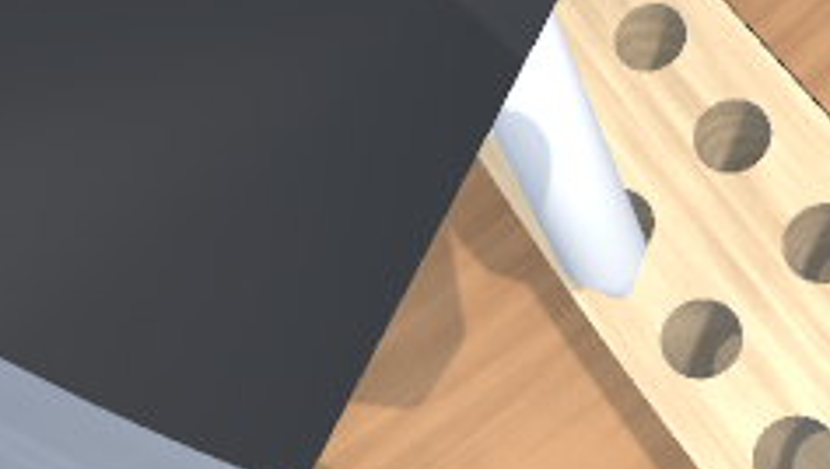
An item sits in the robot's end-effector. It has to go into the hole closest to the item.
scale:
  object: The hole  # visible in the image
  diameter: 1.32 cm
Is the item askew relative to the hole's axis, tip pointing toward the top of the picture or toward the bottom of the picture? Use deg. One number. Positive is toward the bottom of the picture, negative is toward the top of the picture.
19
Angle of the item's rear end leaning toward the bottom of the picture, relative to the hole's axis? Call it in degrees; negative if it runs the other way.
-19
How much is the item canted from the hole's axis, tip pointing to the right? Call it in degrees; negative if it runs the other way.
-3
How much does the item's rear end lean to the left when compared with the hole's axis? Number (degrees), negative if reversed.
-3
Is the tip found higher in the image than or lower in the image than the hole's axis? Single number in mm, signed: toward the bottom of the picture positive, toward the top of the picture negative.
-3.2
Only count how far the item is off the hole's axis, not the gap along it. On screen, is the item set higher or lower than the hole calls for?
higher
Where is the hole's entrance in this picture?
[701, 338]
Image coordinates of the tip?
[621, 290]
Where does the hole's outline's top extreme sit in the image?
[701, 298]
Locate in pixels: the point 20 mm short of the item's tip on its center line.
[583, 210]
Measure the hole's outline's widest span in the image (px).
84
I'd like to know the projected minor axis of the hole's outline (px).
79
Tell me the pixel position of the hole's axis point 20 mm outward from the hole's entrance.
[666, 318]
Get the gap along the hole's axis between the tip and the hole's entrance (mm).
25.5
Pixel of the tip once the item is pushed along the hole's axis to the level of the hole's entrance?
[670, 320]
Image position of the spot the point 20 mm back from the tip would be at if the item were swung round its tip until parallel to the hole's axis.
[571, 259]
